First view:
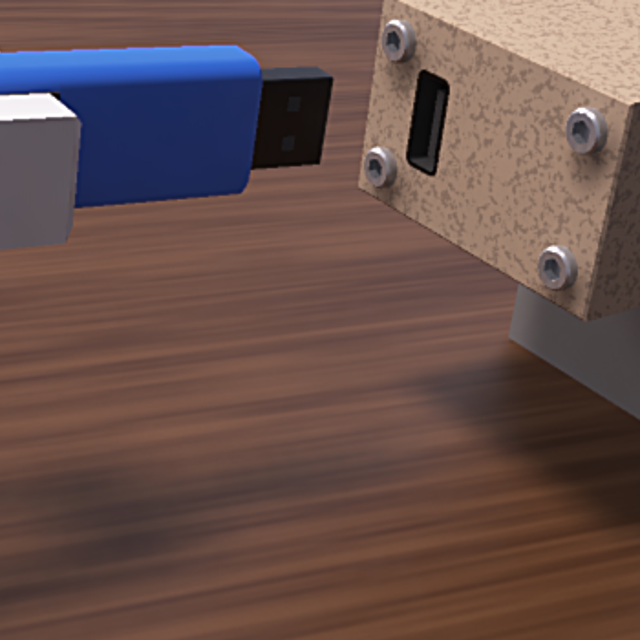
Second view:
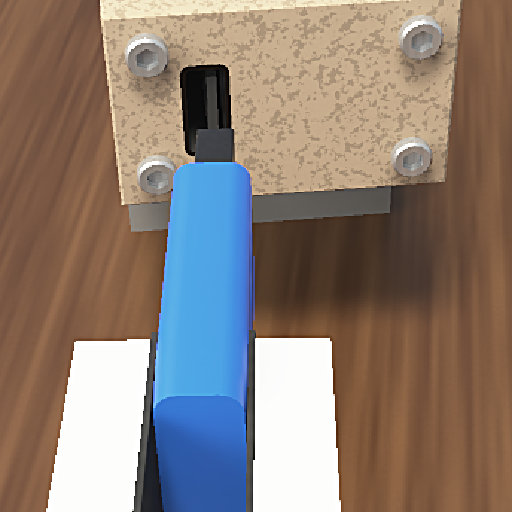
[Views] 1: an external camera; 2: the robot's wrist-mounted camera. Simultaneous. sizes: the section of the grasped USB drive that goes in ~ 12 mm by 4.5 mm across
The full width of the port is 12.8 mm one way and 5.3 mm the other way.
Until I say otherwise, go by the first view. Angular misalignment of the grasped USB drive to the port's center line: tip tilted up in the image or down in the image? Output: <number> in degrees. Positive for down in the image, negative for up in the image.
+5
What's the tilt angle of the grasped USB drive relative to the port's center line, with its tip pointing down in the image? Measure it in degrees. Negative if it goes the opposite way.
+5
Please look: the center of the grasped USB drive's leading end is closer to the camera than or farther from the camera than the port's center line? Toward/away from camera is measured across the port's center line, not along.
closer
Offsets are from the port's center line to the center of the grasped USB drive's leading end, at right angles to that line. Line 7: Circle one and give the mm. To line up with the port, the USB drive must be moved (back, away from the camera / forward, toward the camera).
Back, away from the camera, 1.8 mm
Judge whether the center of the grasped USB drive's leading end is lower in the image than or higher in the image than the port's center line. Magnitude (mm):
higher, 3.4 mm
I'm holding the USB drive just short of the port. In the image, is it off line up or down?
up
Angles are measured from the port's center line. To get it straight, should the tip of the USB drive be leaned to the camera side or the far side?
Lean it 4° to the far side.
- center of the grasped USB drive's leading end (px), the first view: (319, 115)
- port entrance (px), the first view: (427, 123)
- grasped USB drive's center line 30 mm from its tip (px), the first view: (111, 128)
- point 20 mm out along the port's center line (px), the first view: (314, 143)
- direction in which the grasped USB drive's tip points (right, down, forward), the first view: [0.85, -0.14, 0.51]
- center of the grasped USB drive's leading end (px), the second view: (217, 170)
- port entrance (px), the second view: (206, 111)
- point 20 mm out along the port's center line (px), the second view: (217, 197)
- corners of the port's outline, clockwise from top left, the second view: (184, 71), (224, 68), (227, 149), (189, 152)
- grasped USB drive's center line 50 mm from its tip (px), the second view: (203, 453)
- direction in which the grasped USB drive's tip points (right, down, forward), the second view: [0.00, -0.67, 0.74]
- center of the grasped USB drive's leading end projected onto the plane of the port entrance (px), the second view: (206, 86)
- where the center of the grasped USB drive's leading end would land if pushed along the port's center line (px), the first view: (432, 97)
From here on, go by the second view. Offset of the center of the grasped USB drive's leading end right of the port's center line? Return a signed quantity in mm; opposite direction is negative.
+0.4
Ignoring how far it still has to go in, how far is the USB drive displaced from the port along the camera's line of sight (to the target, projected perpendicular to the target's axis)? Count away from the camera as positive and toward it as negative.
-3.8 mm
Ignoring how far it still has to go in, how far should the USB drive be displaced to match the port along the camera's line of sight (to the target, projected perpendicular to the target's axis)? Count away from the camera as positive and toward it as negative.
+3.8 mm
